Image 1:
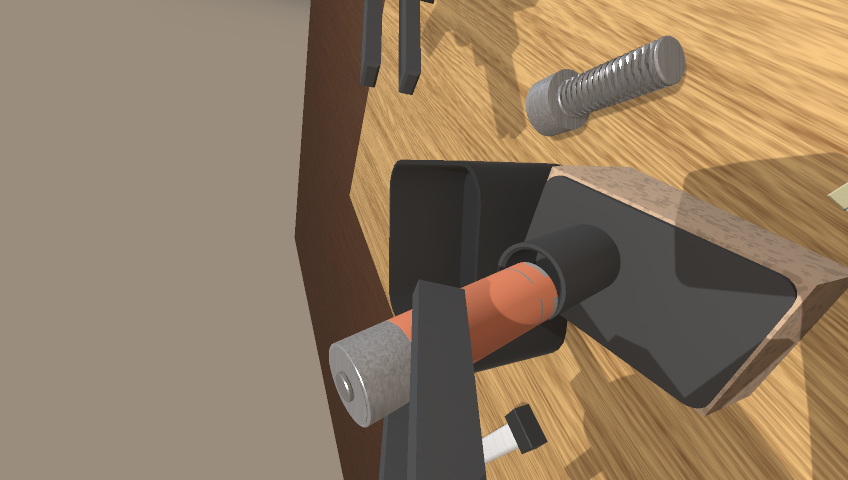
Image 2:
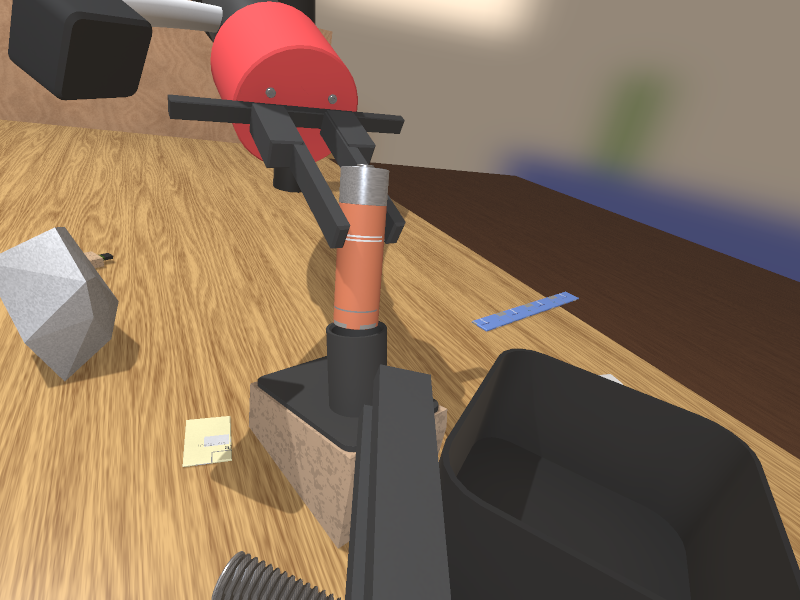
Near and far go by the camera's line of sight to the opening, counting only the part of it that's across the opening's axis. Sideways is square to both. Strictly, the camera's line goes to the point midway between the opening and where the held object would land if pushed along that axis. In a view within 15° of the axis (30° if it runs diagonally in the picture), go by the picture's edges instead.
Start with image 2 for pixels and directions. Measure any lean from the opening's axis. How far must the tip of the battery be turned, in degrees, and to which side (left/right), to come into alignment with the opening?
4 degrees, right
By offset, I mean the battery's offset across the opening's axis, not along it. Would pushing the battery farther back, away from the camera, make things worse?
Yes
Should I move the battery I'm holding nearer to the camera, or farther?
I should move it nearer.
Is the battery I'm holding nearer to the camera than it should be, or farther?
It's farther than it should be.
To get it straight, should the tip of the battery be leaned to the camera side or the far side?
Lean it 2° to the far side.
